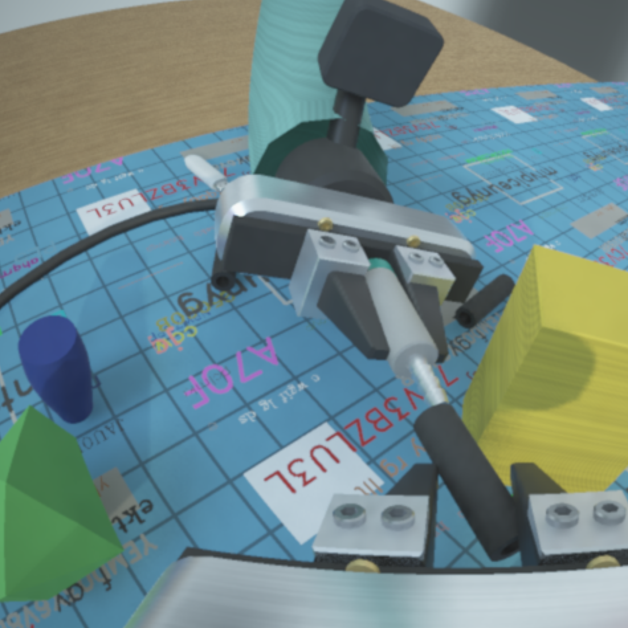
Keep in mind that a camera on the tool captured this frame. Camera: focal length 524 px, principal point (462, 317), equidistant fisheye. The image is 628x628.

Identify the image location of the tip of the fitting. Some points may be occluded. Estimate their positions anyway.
(441, 408)

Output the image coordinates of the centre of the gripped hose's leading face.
(433, 418)

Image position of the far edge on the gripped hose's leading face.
(439, 429)

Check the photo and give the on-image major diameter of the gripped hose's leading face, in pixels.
46

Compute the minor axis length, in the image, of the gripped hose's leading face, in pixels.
25

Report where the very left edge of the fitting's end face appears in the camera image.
(432, 412)

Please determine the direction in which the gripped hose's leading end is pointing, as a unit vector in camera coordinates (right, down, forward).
[-0.46, -0.60, 0.65]

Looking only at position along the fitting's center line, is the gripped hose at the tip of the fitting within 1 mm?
No

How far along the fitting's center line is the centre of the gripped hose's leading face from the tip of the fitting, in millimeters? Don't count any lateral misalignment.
3.1 mm

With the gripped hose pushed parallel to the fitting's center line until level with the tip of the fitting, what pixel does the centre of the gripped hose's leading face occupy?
(429, 409)

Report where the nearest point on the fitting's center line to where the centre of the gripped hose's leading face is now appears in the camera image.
(445, 416)

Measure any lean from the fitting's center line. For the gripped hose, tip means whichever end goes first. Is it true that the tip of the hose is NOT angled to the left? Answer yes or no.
no

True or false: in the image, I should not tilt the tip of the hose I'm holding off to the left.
True

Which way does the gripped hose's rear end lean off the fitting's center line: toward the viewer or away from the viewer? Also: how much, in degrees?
1° away

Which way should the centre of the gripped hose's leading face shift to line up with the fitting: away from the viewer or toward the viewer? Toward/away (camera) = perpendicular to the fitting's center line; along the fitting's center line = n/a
Away

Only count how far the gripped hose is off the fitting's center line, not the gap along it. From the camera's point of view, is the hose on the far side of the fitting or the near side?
The near side
